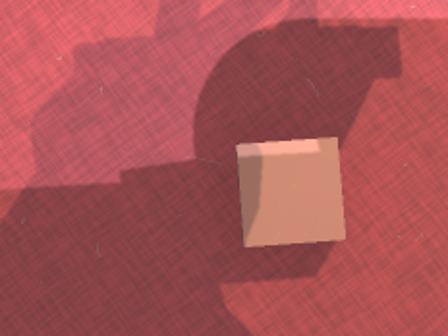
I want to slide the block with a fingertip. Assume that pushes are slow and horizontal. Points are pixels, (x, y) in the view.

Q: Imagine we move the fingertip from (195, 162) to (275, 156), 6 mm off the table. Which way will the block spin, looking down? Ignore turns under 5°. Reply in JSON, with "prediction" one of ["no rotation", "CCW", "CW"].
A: {"prediction": "CW"}
